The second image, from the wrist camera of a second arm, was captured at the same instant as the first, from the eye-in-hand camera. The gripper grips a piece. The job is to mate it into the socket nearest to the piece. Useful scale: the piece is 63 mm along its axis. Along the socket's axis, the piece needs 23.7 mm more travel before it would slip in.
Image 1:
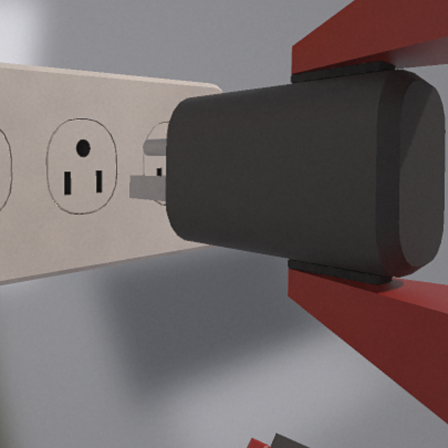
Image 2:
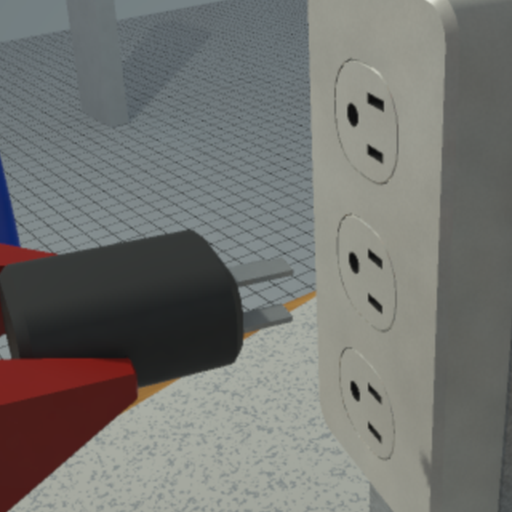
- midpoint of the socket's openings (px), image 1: [83, 166]
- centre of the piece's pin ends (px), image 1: [147, 168]
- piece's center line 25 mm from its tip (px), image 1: [225, 169]
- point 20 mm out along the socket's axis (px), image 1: [126, 167]
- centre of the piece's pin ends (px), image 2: [279, 279]
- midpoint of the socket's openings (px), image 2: [365, 272]
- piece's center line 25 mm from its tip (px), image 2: [180, 301]
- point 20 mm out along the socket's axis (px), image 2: [293, 291]
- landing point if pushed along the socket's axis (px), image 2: [365, 257]
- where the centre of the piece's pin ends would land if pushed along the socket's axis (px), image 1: [94, 167]
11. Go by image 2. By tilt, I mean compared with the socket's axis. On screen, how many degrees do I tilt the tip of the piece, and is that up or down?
2°, up
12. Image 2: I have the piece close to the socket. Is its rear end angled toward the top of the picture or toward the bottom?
Top
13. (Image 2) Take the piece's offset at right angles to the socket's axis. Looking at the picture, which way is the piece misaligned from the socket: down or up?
Up
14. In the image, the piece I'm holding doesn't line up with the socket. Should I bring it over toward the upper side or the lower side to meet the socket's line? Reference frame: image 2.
lower
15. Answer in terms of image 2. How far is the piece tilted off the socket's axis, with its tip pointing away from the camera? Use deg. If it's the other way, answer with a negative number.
+1
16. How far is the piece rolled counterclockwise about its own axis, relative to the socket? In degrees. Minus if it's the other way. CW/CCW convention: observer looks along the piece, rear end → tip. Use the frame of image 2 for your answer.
-2
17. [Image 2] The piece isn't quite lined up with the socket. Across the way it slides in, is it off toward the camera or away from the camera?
toward
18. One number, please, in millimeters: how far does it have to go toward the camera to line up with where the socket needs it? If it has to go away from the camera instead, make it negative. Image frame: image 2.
-2.8 mm
